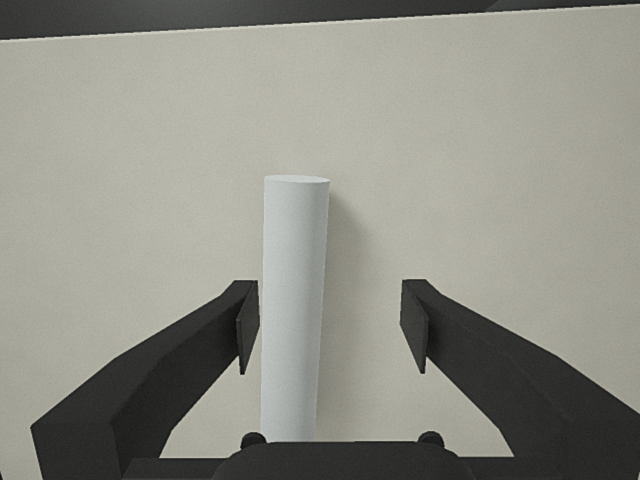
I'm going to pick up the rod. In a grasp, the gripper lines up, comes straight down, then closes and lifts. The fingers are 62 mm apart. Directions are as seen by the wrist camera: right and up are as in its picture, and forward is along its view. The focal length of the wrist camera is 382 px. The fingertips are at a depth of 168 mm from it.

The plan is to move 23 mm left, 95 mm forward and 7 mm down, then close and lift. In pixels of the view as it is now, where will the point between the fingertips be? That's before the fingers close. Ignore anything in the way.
[292, 289]

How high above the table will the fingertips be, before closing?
22 mm

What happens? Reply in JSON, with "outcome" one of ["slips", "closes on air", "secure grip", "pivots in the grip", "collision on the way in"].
{"outcome": "secure grip"}

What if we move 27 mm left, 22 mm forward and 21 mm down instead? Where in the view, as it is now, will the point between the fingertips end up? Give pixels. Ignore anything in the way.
[274, 336]

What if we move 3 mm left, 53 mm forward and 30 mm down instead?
[322, 338]

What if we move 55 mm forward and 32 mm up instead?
[327, 231]

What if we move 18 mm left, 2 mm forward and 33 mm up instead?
[289, 227]
